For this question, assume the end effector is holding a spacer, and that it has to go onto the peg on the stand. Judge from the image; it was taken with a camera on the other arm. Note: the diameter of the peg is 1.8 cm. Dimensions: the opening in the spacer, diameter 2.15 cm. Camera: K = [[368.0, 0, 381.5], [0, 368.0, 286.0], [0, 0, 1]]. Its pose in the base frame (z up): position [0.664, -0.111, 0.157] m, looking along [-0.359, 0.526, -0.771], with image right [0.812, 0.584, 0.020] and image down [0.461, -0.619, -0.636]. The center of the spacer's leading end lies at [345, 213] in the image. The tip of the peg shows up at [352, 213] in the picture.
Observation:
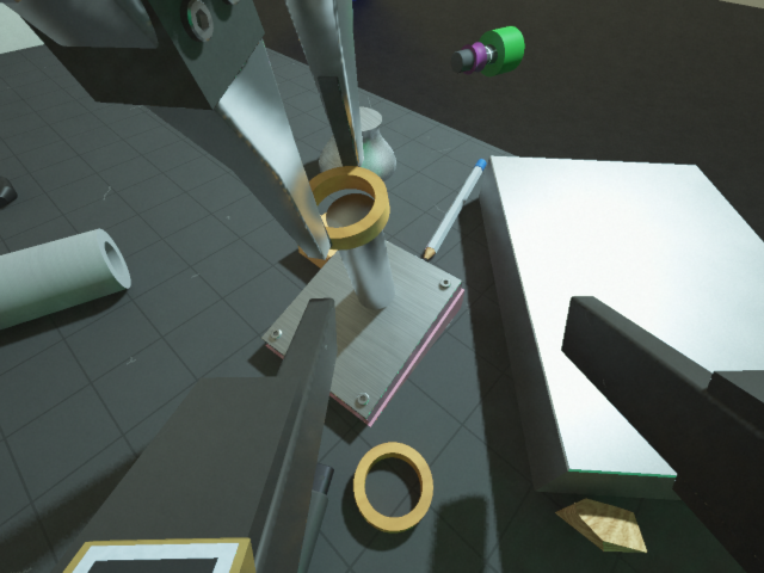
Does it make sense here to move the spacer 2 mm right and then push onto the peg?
Yes. It's already straight, so go ahead.

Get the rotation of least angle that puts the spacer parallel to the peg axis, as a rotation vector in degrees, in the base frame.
[0, 0, 0]

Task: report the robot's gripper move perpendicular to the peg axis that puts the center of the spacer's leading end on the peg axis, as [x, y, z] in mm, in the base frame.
[1.0, 1.7, 0.4]

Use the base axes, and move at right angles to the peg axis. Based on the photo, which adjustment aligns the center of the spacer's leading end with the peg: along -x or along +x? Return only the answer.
+x

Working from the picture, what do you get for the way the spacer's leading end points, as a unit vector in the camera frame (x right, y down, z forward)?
[0.13, 0.47, 0.88]

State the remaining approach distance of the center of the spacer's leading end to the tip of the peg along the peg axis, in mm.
1 mm

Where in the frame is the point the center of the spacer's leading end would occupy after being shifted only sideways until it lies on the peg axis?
[351, 211]

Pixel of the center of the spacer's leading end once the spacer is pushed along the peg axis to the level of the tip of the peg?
[346, 216]
